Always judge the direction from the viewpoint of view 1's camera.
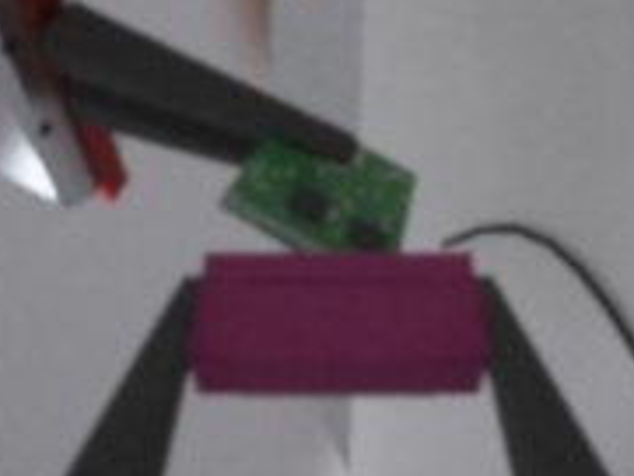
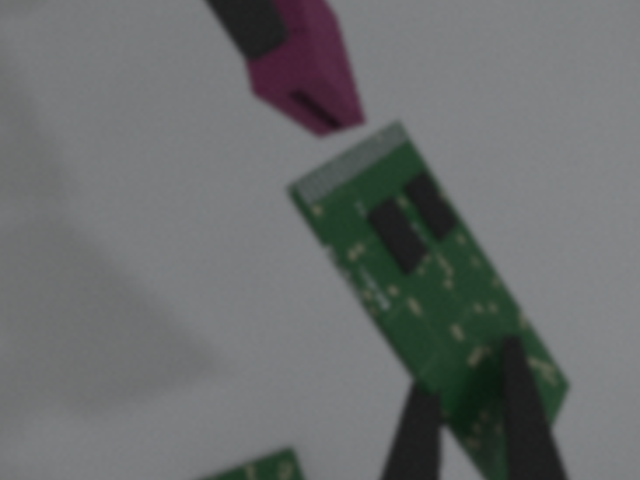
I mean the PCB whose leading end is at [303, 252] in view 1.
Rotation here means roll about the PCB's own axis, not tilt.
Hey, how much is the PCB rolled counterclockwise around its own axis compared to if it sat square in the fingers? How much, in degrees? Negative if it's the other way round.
-23
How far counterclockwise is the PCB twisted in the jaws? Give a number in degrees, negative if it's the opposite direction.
-23
